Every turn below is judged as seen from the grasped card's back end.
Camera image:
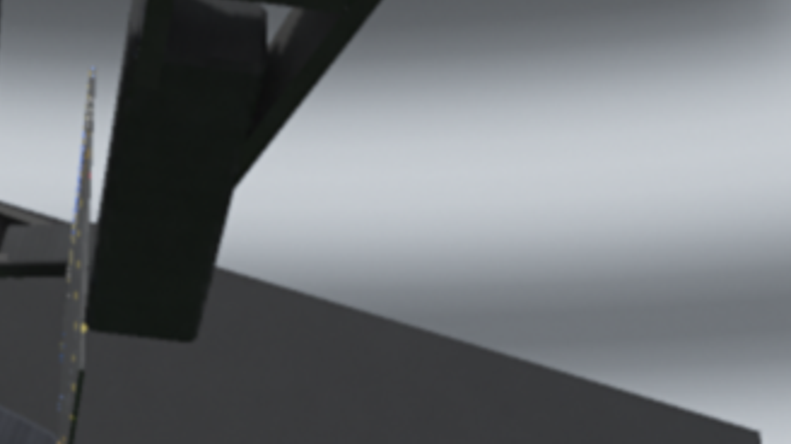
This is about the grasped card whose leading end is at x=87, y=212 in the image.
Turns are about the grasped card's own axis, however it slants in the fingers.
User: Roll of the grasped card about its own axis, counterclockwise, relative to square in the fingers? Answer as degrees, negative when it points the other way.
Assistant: -14
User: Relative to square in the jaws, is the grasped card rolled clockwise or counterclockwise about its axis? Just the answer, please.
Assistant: clockwise
